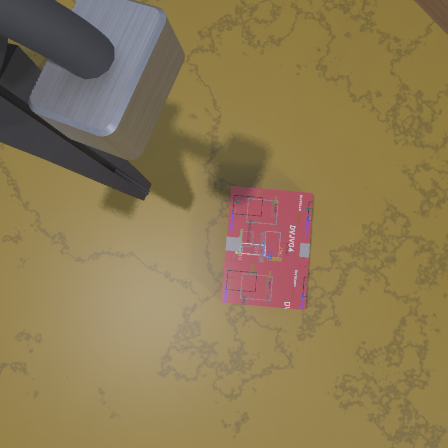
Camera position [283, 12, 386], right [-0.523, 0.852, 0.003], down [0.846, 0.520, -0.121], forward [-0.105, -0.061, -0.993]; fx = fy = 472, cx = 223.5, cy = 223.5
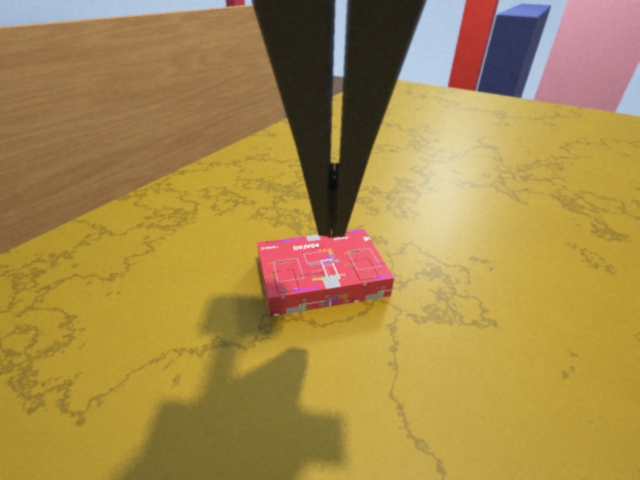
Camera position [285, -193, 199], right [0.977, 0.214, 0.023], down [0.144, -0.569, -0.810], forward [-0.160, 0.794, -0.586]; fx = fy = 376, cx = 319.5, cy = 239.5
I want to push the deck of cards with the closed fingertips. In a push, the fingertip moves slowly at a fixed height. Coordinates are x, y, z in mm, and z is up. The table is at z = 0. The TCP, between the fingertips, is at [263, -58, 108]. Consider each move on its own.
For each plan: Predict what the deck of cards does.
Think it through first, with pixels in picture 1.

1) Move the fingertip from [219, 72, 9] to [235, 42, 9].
Center of mass: [266, 247]
Path: [328, 252] to [286, 248]
The line of the push goes through the center of mass.
That leaves almost no lever to turn it.
Answer: It slides along with almost no turn.

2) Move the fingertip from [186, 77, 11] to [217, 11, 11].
Center of mass: [266, 247]
Path: [355, 219] to [264, 209]
Looking along the push, its line passes 30 mm right of the center of mass.
Pushing on the right turns it counterclockwise.
Answer: It slides, and turns counterclockwise by about 40° (seen from above).

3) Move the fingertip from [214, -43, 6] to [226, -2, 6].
Center of mass: [266, 247]
Path: [209, 173] to [244, 211]
Looking along the push, its line passes 7 mm left of the center of mass.
Pushing on the left turns it clockwise.
Answer: It slides, and turns clockwise by about 15° (seen from above).

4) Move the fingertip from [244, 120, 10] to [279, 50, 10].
Center of mass: [266, 247]
Path: [366, 311] to [266, 302]
Looking along the push, its line passes 43 mm left of the center of mass.
Pushing on the left turns it clockwise.
Answer: It slides, and turns clockwise by about 35° (seen from above).

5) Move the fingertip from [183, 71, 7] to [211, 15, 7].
Center of mass: [266, 247]
Path: [349, 214] to [271, 207]
Looking along the push, its line passes 33 mm right of the center of mass.
Pushing on the right turns it counterclockwise.
Answer: It slides, and turns counterclockwise by about 35° (seen from above).

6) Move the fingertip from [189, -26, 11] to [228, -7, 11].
Center of mass: [266, 247]
Path: [242, 157] to [238, 210]
Looking along the push, its line passes 25 mm right of the center of mass.
Pushing on the right turns it counterclockwise.
Answer: It slides, and turns counterclockwise by about 10° (seen from above).

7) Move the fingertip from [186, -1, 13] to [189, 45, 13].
Center of mass: [266, 247]
Path: [271, 169] to [319, 202]
Looking along the push, its line passes 54 mm left of the center of mass.
Pushing on the left turns it clockwise.
Answer: It slides, and turns clockwise by about 15° (seen from above).

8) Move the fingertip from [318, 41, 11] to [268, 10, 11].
Center of mass: [266, 247]
Path: [230, 339] to [230, 263]
Looking along the push, its line passes 29 mm left of the center of mass.
Pushing on the left turns it clockwise.
Answer: It slides, and turns clockwise by about 25° (seen from above).
